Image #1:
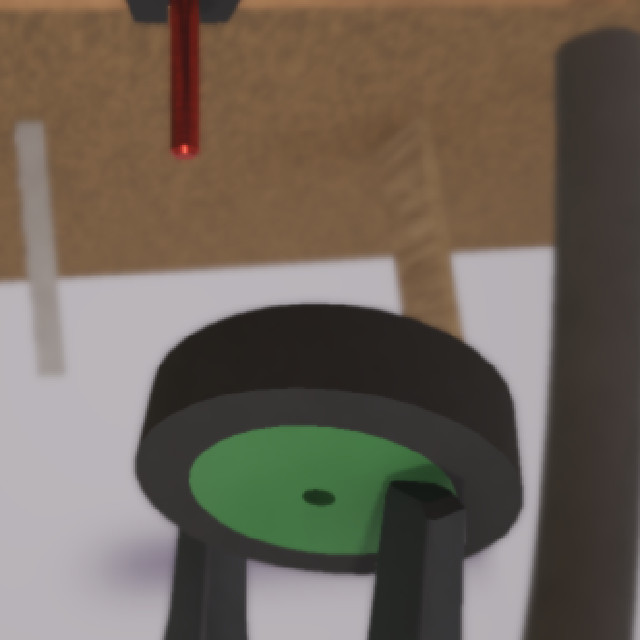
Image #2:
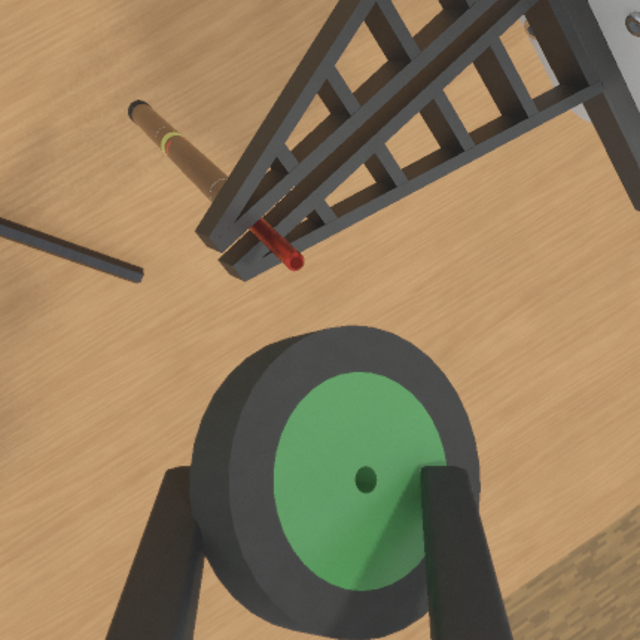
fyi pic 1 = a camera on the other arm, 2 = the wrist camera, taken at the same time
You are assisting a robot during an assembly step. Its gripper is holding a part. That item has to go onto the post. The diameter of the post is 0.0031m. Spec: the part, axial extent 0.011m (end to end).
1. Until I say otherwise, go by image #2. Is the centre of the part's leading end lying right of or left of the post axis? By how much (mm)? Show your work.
Leading end at [319, 481], post at [296, 262]
Gap along the axis ≈ 25.2 mm
Pushed straight on, it lands at [269, 407]
Its miss has a component of 31.8 px left
Scale that way ≈ 6.04 px/mm
Offset = 31.8 / 6.04 = 5.3 mm
Answer: Left, 5.3 mm

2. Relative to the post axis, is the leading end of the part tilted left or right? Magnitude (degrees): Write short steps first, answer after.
Leading end at [319, 481]
10 mm back along its center line: [361, 479]
If it were straight, that would be at [343, 516]
The difference has a component of 21.9 px right
At about 7.1 px/mm, that's 21.9 / 7.1 = 3.1 mm
Its back end leans asin(3.1 / 10) = 18° that way, so its leading end points left
Answer: Left, 18 degrees

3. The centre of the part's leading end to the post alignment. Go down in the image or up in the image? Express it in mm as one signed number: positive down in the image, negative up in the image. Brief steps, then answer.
Leading end at [319, 481], post at [296, 262]
Gap along the axis ≈ 25.2 mm
Pushed straight on, it lands at [269, 407]
Its miss has a component of 139.7 px down in the image
Scale that way ≈ 5.77 px/mm
Offset = 139.7 / 5.77 = 24.2 mm
Answer: -24.2

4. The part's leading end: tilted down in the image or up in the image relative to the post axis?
Down
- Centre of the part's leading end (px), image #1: [324, 414]
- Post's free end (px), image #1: [185, 156]
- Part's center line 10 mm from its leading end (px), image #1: [319, 488]
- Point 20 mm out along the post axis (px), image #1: [186, 352]
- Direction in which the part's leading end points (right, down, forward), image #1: [0.18, -0.79, 0.59]
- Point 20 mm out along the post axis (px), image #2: [340, 305]
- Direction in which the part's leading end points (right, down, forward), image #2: [-0.59, 0.11, 0.80]
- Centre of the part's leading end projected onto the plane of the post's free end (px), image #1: [318, 208]

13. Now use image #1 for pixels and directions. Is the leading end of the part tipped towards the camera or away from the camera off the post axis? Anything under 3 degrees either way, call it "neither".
Away

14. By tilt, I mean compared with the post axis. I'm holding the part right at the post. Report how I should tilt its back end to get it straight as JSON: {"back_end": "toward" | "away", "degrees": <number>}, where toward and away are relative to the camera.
{"back_end": "away", "degrees": 31}
